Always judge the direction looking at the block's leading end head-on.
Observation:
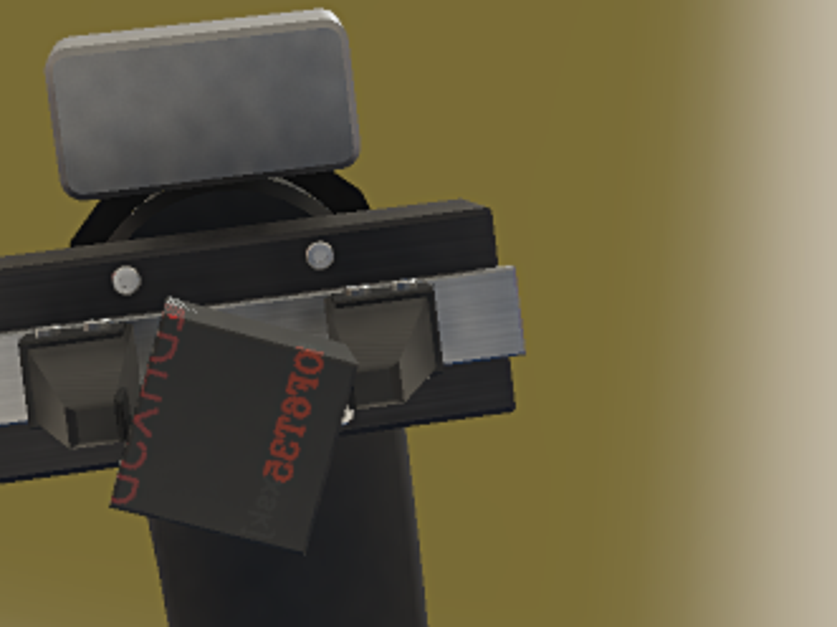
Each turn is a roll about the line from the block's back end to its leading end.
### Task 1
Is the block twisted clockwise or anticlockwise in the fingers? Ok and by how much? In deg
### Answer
Clockwise, 23°
